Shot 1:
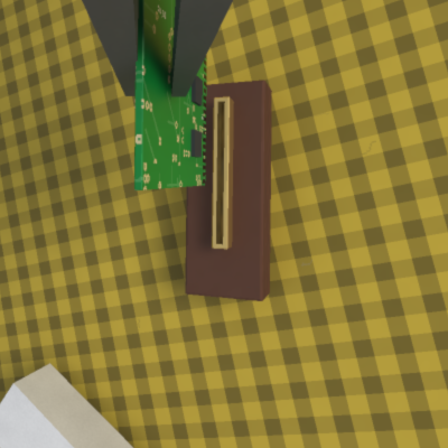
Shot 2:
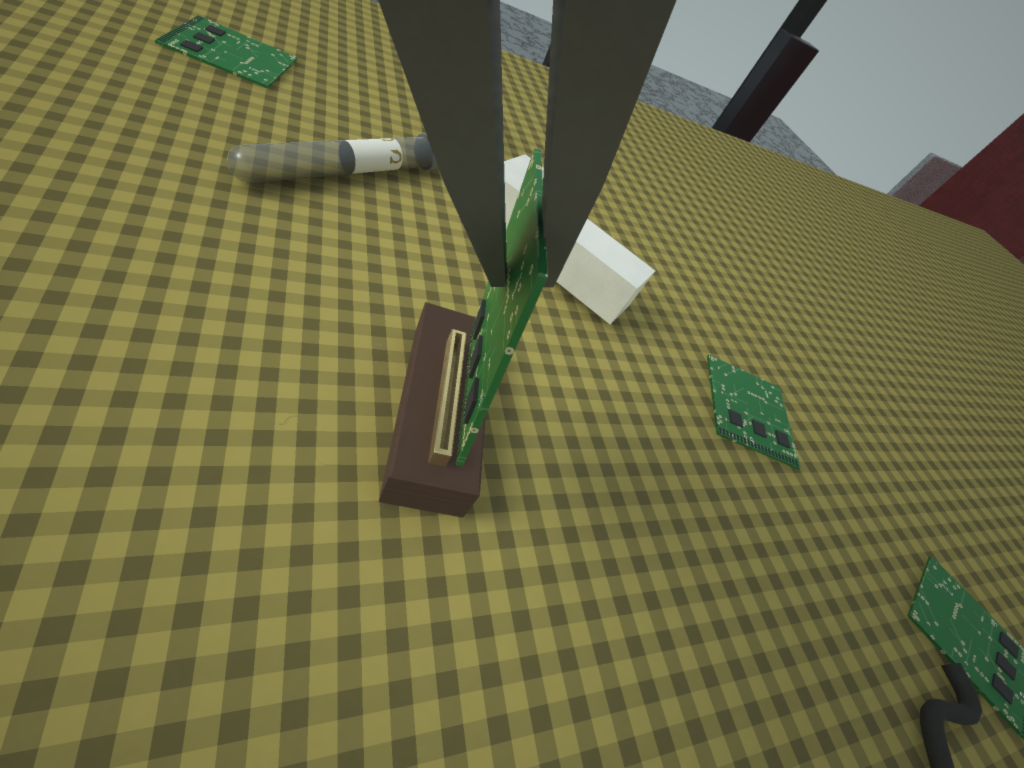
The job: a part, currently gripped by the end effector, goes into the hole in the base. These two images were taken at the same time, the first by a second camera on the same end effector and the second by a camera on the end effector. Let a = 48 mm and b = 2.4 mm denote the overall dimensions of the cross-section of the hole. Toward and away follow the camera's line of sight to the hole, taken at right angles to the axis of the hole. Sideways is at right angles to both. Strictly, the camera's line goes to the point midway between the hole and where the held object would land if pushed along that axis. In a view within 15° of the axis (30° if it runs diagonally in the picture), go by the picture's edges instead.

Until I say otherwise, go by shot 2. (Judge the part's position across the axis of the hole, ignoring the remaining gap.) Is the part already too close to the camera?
Yes
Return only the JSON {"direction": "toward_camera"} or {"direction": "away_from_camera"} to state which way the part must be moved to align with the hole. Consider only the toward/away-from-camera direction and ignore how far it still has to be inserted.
{"direction": "away_from_camera"}
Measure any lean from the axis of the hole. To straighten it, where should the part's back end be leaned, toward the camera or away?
It should be leaned toward the camera.
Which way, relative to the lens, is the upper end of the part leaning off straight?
Away from the lens
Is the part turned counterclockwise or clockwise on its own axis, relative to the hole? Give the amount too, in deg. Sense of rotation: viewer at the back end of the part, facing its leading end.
1 degree clockwise
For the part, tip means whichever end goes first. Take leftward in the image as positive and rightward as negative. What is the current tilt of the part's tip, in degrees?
-4°
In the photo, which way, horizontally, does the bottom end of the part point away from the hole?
Right
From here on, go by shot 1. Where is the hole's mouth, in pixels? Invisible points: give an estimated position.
(220, 172)
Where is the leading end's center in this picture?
(203, 104)
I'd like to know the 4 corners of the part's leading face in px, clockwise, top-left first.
(202, 25), (207, 24), (205, 183), (199, 183)
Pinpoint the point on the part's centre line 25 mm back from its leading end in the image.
(181, 89)
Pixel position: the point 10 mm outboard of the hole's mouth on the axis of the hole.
(212, 170)
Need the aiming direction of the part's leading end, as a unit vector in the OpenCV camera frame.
[0.33, -0.03, 0.94]
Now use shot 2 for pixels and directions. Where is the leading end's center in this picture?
(467, 390)
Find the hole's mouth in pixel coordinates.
(452, 385)
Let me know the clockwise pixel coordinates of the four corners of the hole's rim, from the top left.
(455, 332), (462, 334), (447, 450), (439, 448)
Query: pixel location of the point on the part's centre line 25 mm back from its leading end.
(494, 321)
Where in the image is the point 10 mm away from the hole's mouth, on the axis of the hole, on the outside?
(461, 366)
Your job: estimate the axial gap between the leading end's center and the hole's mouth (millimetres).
22.1
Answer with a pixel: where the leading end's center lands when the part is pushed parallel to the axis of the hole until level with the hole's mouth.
(444, 433)
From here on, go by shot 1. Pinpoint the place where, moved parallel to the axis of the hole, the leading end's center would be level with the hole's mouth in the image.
(221, 117)
